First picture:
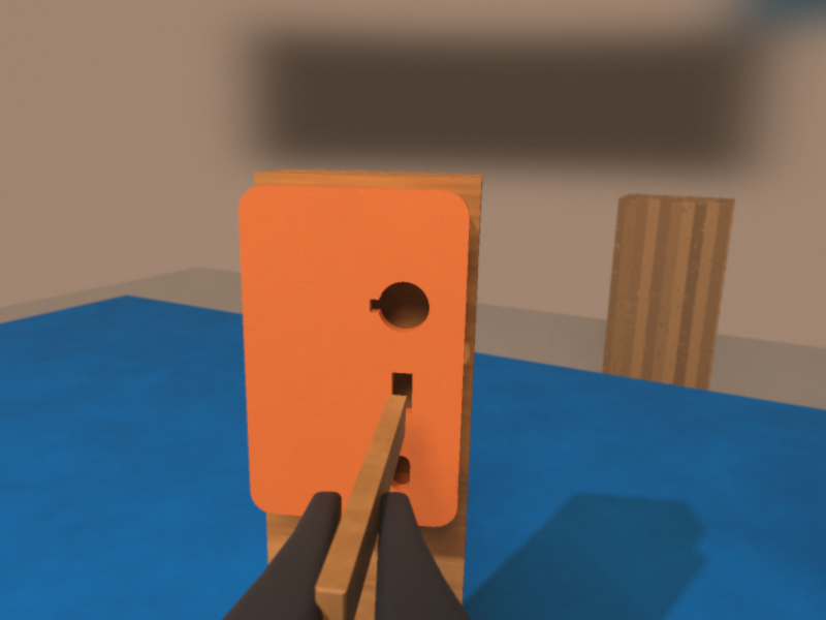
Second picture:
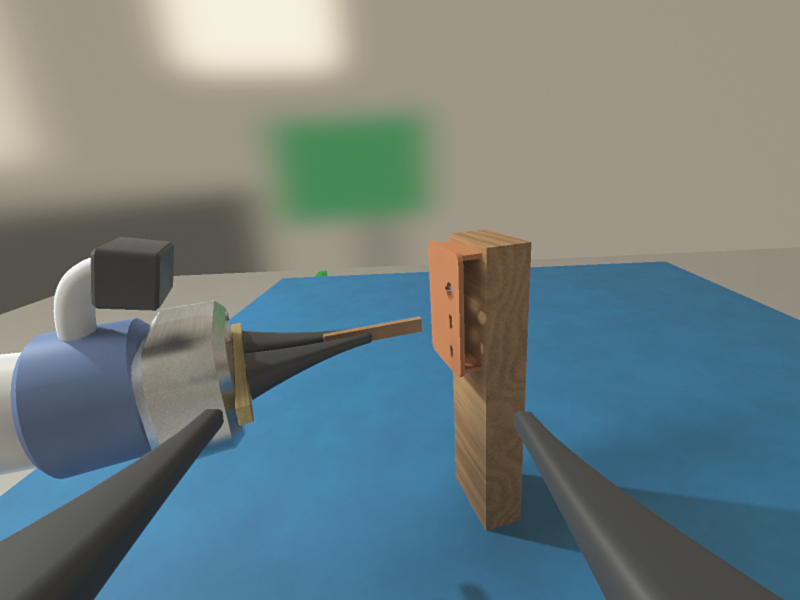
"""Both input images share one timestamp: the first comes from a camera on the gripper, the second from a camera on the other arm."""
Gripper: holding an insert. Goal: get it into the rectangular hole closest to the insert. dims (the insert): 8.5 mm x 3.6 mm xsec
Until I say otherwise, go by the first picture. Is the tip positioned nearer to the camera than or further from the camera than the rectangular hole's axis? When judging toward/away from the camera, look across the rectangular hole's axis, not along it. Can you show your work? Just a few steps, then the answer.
The first picture: tip at [397, 414], rectangular hole at [401, 392]
The second picture: tip at [421, 323], rectangular hole at [450, 322]
Let g be the gap along the axis, d the offset away from the first picture's camera, and s the offset to the right in the first picture
s ≈ 0.5 mm
In the first picture it looks 4.3 mm out along the axis: 0.38 g + 0.93 d = 4.3
In the second picture it looks 17.6 mm out along the axis: 0.94 g + 0.22 d - 0.25 s = 17.6
Solving: g = 19.7 mm, d = -3.4 mm
Answer: Nearer

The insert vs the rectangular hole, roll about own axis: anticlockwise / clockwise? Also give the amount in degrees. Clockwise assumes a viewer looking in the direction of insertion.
Clockwise, 1 deg

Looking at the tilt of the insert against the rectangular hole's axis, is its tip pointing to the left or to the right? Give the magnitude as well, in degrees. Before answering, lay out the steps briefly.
Tip at [397, 414]
50 mm back along its center line: [345, 573]
If it were straight, that would be at [343, 569]
The difference has a component of 3.4 px to the right
At about 7.9 px/mm, that's 3.4 / 7.9 = 0.4 mm
Its rear end leans asin(0.4 / 50) = 0° that way
Answer: 0 deg
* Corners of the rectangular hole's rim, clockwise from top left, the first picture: [391, 372], [412, 373], [411, 413], [391, 411]
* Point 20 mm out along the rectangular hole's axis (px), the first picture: [389, 428]
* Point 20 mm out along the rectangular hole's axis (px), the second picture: [420, 327]
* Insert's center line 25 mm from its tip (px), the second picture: [381, 331]
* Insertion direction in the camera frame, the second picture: [0.96, -0.15, 0.23]
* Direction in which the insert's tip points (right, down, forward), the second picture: [0.96, -0.16, 0.23]
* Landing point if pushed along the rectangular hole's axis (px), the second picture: [451, 318]
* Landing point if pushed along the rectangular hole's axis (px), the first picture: [408, 380]

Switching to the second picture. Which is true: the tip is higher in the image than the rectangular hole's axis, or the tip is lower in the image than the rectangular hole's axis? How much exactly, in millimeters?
Higher, 2.2 mm

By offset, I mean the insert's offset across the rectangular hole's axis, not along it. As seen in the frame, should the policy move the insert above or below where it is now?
Below
